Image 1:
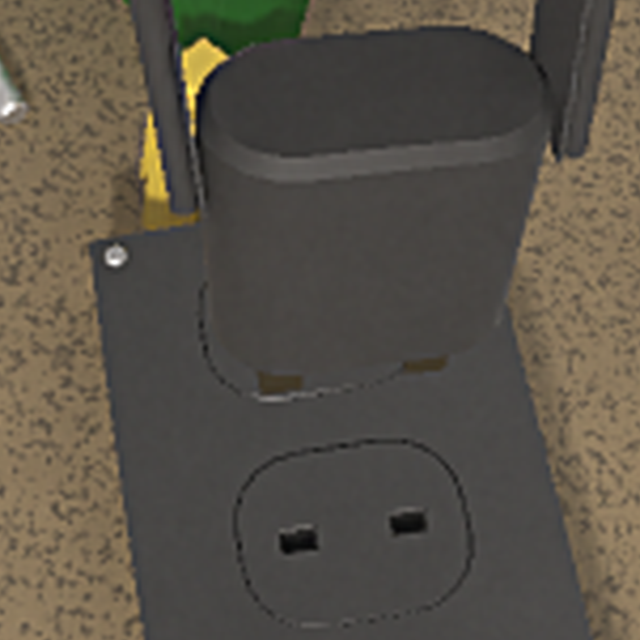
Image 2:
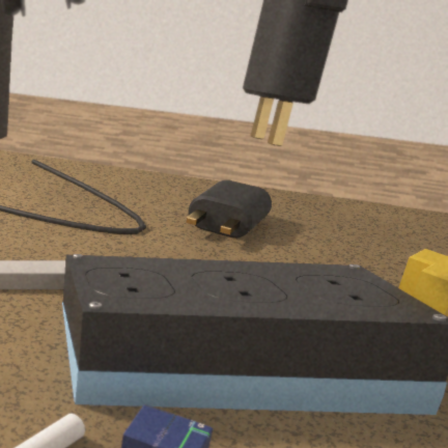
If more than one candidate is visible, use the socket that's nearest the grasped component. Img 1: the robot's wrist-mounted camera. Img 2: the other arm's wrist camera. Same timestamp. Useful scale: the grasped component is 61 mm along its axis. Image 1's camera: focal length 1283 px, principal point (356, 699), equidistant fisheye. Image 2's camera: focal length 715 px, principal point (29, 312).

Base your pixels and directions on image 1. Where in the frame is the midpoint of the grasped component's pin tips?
(351, 372)

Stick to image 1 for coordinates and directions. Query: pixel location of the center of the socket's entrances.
(353, 530)

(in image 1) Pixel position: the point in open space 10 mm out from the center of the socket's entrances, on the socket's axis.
(356, 512)

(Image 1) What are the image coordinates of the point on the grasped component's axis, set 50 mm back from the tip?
(372, 148)

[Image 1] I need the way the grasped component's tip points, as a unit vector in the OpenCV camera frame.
[-0.05, 0.31, 0.95]

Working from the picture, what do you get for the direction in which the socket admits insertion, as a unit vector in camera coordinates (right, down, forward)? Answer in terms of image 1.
[-0.05, 0.21, 0.98]

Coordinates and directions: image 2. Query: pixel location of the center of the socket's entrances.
(237, 285)

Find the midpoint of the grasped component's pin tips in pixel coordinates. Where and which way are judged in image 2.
(265, 141)

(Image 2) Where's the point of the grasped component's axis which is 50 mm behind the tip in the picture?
(298, 13)

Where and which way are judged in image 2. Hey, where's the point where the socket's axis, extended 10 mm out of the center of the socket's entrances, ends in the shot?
(241, 264)

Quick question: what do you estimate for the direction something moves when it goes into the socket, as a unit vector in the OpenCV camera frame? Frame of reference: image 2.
[-0.05, 0.94, 0.33]

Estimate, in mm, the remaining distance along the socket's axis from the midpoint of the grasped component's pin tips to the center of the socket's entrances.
62.6 mm

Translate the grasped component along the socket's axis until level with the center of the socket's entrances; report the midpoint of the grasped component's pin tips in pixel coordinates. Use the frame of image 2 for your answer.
(243, 284)

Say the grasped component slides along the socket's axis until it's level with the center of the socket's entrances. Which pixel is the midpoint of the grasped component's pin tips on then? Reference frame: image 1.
(336, 516)

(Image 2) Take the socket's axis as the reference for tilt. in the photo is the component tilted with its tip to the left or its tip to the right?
left

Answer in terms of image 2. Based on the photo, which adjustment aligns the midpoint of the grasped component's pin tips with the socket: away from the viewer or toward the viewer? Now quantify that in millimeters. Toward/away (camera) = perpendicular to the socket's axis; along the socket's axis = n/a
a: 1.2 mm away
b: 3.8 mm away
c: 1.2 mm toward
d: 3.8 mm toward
d

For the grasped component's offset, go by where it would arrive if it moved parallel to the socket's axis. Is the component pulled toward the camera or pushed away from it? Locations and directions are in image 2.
pushed
